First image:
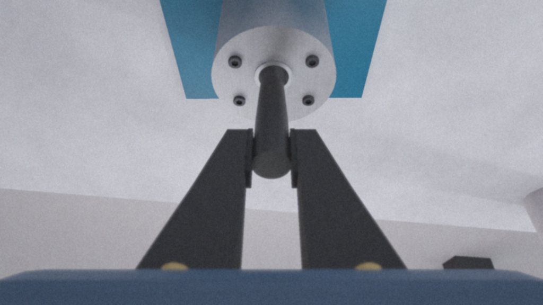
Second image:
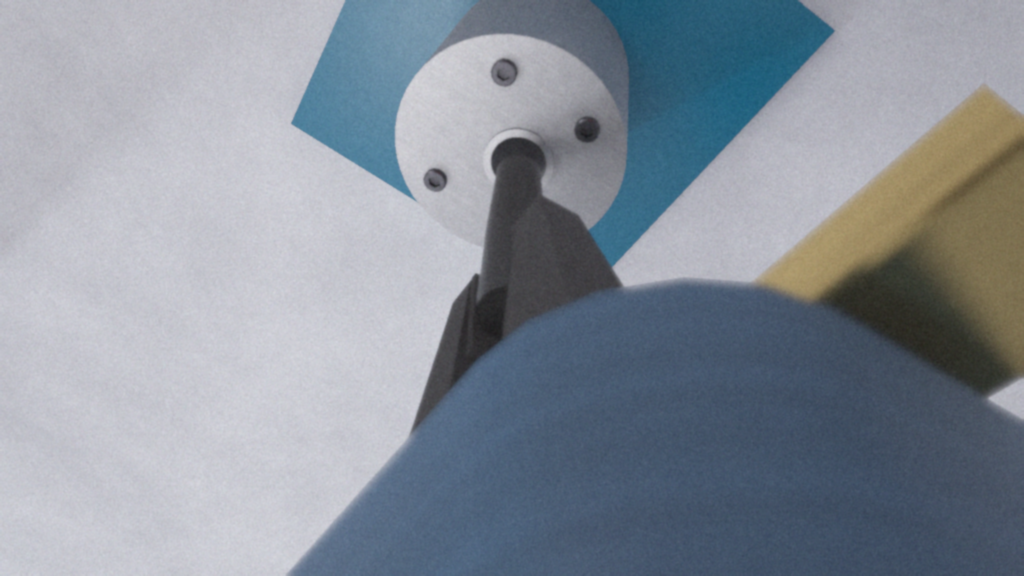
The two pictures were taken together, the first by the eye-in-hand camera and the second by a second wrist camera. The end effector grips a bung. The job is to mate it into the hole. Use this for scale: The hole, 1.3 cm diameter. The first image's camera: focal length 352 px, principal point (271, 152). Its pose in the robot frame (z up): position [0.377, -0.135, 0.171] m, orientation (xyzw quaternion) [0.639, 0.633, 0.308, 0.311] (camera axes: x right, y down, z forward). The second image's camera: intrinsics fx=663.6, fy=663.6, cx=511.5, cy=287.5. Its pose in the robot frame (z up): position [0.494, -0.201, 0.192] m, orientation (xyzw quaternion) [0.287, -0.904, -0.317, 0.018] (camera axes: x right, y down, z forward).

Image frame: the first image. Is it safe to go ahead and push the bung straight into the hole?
Not yet. Tilt the bung's back end 8° farther from the camera, pivoting on its leading end. Shift the bung 0.7 mm right and 0.6 mm farther from the camera. Then push it straight in.
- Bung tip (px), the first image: (272, 86)
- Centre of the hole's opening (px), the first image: (273, 77)
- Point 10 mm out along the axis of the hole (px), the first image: (273, 93)
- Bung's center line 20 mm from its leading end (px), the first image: (271, 116)
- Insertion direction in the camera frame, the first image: [0.00, -0.79, 0.62]
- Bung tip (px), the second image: (518, 174)
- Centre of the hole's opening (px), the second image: (518, 163)
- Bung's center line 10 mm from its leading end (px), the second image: (517, 199)
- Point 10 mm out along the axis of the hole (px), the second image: (511, 183)
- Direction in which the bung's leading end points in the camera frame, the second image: [0.03, -0.65, 0.76]
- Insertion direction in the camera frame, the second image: [0.15, -0.58, 0.80]
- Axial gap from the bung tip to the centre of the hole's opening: 6.1 mm
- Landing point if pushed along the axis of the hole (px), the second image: (522, 162)
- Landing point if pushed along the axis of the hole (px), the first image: (272, 76)

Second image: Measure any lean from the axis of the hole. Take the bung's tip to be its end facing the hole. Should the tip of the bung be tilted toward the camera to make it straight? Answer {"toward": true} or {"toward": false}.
{"toward": false}
